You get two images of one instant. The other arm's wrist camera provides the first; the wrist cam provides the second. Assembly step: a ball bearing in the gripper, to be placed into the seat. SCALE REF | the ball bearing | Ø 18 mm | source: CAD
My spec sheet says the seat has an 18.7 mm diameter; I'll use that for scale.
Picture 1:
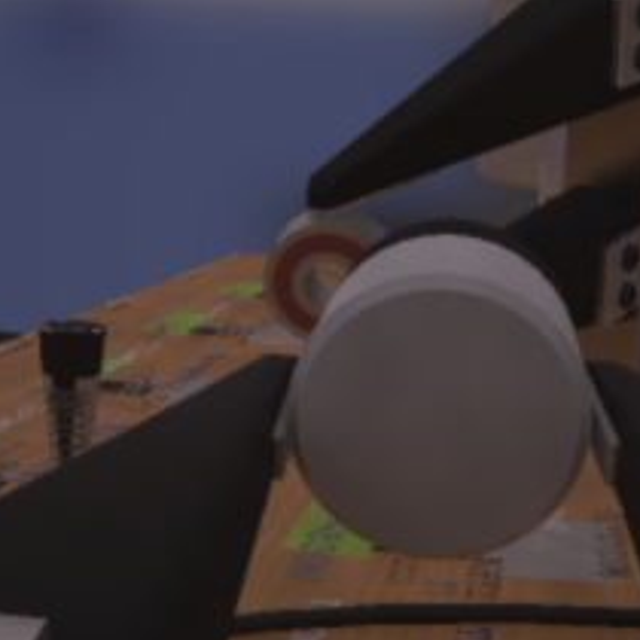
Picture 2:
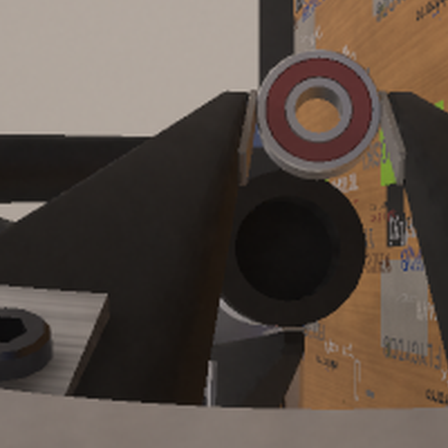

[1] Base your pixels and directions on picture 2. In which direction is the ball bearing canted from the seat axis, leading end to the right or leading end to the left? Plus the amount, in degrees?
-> 9° right

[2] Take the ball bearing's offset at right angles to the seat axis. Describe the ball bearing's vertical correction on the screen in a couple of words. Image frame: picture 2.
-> Move it down

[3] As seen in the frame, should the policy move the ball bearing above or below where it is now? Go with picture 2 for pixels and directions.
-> Below

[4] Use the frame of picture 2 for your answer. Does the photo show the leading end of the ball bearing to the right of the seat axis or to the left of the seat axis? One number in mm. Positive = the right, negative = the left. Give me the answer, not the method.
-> 0.8

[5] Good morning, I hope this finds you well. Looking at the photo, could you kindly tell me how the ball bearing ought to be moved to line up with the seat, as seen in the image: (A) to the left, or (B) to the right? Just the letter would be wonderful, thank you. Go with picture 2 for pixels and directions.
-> A

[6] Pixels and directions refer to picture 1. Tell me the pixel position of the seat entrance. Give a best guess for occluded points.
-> (449, 339)

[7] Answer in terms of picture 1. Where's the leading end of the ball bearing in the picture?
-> (327, 286)

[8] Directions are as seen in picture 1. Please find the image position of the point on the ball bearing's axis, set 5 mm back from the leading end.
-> (333, 272)

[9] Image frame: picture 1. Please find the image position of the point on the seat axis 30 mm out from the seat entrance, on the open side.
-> (456, 281)

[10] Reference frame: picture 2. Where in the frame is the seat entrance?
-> (288, 248)

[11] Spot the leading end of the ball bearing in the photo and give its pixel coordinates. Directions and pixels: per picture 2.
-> (317, 120)

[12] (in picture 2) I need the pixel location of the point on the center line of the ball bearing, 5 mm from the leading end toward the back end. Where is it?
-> (318, 113)

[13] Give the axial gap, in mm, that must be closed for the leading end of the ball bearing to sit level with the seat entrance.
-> 24.7 mm

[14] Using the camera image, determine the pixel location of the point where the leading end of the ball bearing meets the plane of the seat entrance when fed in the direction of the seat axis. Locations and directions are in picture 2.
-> (291, 152)

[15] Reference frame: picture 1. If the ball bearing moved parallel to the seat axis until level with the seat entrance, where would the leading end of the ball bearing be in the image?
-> (299, 334)

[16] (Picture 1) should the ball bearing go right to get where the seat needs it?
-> yes
